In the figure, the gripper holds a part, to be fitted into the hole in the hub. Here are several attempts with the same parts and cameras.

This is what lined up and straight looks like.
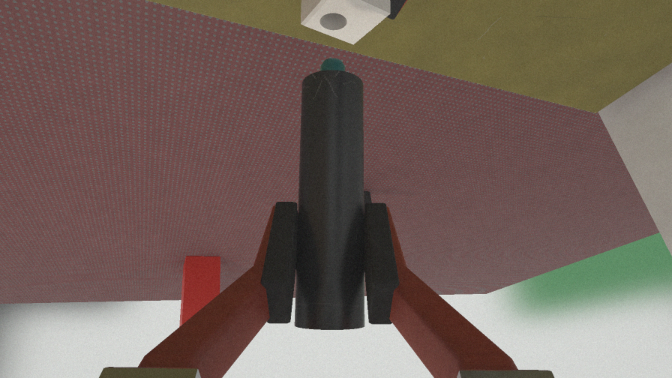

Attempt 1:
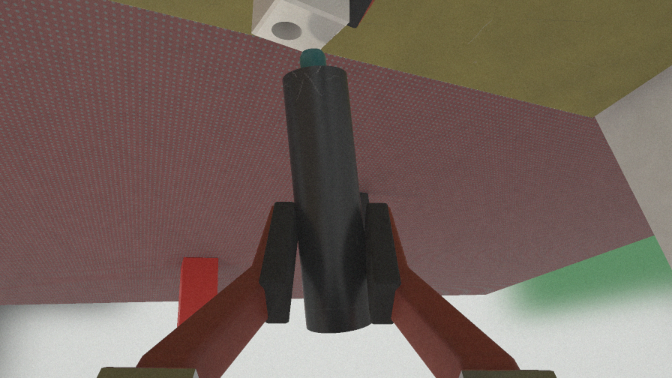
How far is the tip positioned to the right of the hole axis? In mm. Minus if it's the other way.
7.9

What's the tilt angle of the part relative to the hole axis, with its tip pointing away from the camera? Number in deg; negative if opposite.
-8

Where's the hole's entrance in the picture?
(286,31)

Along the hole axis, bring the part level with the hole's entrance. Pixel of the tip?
(312,38)

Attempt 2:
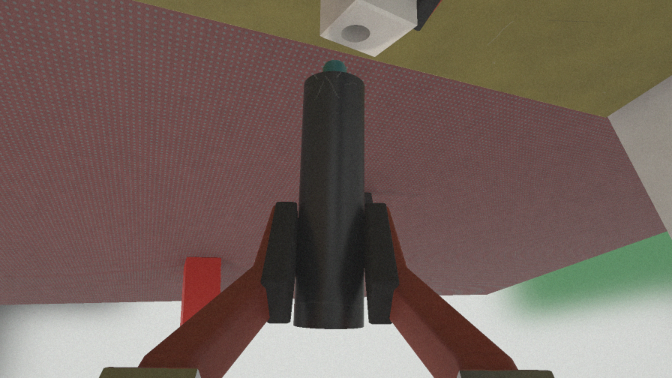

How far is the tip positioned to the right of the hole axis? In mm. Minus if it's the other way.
-6.7

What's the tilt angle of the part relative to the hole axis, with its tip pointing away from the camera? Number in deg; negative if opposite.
1

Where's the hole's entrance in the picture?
(355,33)

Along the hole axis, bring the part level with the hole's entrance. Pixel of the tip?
(335,49)

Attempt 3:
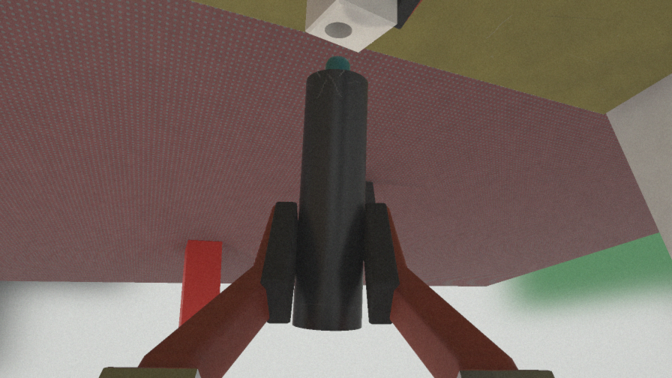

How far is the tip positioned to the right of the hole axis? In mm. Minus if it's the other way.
0.3

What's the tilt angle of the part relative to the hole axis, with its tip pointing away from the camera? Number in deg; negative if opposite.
0

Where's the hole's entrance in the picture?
(338,30)

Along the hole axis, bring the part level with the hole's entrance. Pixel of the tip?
(339,30)

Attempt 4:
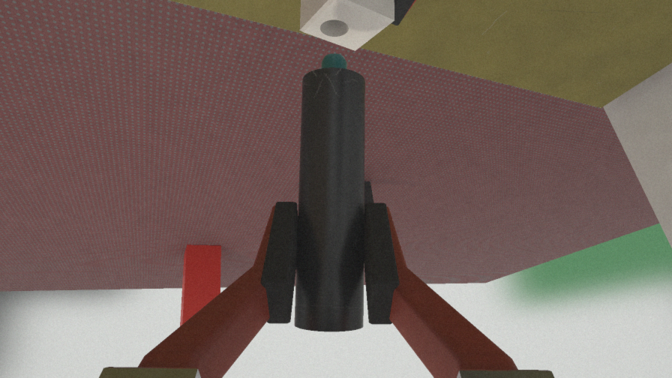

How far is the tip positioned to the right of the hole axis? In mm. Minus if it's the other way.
0.1

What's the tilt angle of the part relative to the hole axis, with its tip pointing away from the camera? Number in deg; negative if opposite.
-2

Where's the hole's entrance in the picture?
(334,28)

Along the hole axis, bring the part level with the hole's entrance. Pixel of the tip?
(334,32)

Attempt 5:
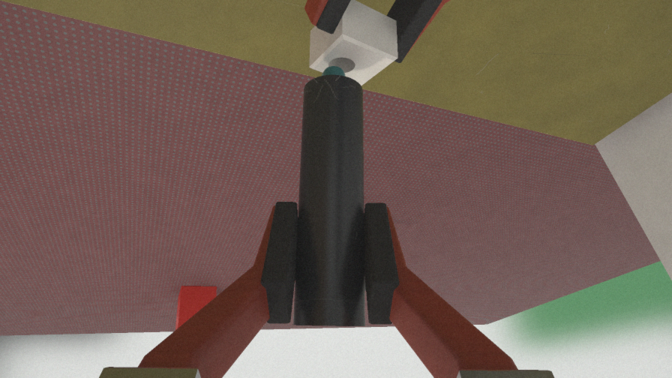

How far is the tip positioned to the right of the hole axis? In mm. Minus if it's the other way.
-2.7

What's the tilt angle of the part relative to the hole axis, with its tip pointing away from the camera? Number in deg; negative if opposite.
2

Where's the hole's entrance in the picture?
(341,65)

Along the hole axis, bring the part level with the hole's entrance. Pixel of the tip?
(333,65)

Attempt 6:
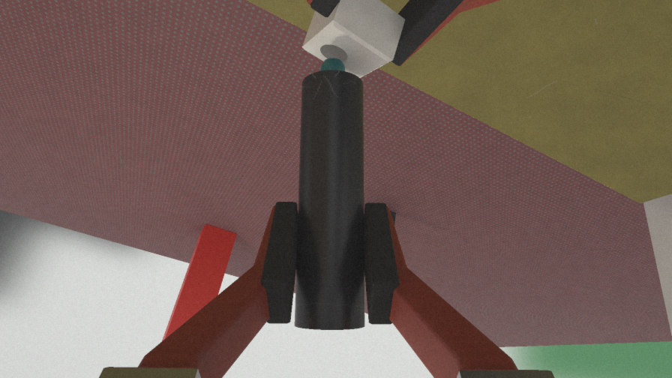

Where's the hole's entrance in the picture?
(333,53)

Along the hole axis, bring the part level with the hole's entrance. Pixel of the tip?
(333,60)

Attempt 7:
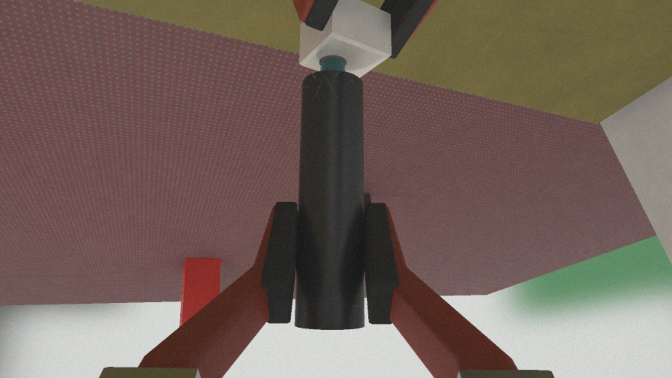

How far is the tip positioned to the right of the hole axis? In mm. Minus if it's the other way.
0.0

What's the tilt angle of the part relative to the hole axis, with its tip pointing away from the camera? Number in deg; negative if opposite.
0

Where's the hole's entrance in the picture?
(332,62)

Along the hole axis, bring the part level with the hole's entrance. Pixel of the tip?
(332,62)
